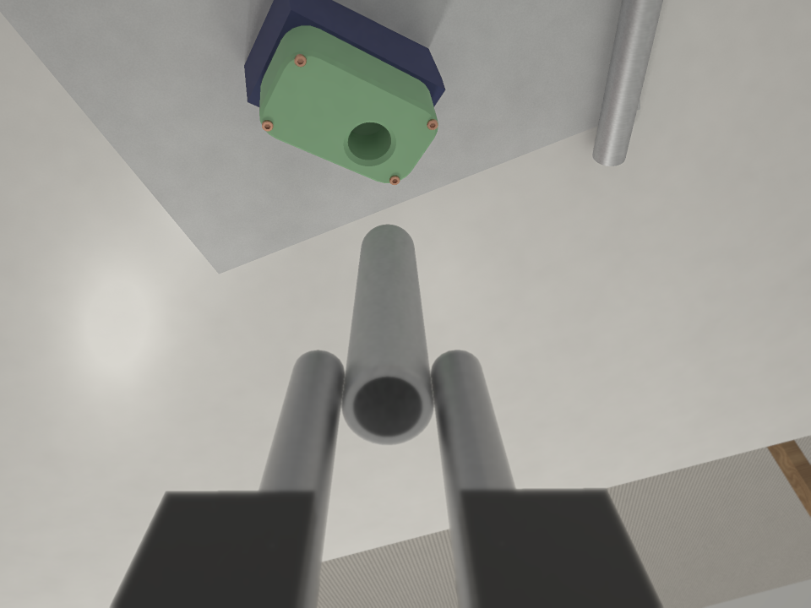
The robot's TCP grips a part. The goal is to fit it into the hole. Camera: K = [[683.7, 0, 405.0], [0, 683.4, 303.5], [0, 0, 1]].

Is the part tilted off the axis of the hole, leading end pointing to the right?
yes
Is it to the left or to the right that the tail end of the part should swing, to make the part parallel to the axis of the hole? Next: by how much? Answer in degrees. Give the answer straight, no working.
right, 3 degrees
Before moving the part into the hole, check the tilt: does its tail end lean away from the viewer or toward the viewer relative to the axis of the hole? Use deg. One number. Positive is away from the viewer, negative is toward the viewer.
-25
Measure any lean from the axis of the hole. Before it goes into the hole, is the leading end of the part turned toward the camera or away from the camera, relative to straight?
away
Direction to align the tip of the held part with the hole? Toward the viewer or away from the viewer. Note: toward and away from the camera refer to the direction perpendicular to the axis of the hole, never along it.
away
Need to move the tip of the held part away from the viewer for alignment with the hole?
yes
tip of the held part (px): (387, 250)
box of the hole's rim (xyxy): [348, 124, 391, 162]
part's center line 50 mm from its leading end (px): (387, 301)
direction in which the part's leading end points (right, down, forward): [-0.02, -0.37, 0.93]
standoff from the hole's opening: 78 mm
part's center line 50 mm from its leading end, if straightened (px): (404, 358)
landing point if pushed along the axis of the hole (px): (369, 131)
